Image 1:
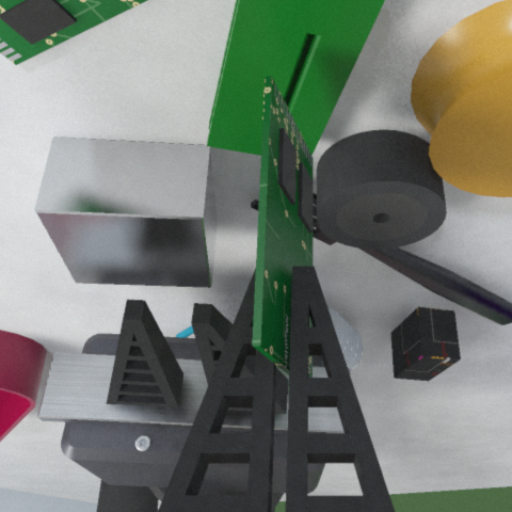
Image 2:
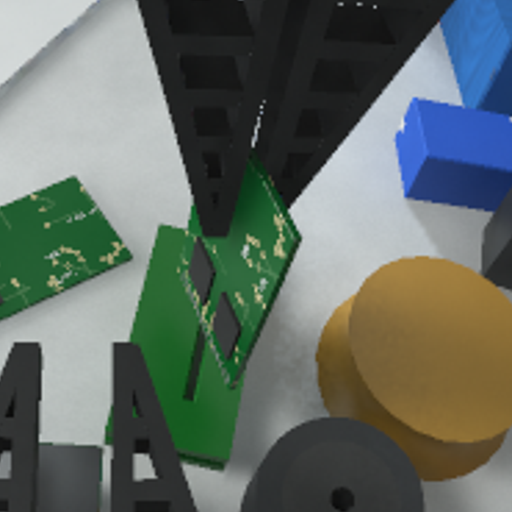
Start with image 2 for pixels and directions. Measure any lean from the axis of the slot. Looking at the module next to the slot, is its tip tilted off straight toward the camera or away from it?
Its tip is tilted off away from the camera.

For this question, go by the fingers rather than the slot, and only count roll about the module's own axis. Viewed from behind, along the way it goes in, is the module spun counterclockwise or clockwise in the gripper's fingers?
counterclockwise

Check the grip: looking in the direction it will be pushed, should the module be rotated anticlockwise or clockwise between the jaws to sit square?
It should be rotated clockwise between the jaws.

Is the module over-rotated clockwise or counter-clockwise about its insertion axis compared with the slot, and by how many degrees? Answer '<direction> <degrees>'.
counter-clockwise 32

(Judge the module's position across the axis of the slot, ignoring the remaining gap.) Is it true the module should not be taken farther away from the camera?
No

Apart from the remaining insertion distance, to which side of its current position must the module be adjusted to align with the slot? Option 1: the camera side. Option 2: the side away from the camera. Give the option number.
2

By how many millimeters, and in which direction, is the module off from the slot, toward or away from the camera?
2 mm toward the camera
